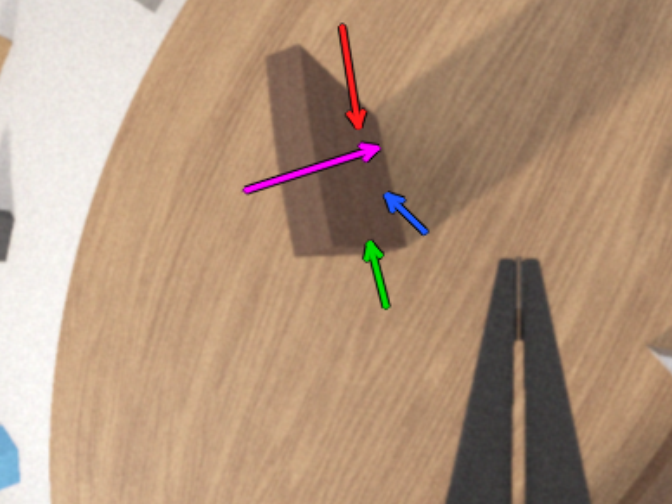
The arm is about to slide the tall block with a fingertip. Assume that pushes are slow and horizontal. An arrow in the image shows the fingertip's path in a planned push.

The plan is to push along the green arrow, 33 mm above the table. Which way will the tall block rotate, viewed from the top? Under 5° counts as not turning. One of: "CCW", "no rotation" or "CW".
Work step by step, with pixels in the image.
The push goes from (386, 306) to (369, 243).
In the image, it goes mostly up.
The center of mass is at (345, 168). Projected to the push's height, it's at (353, 172).
The push's line passes through the center of mass.
Pushing up, through the center of mass, slides it with almost no turn.
Answer: no rotation
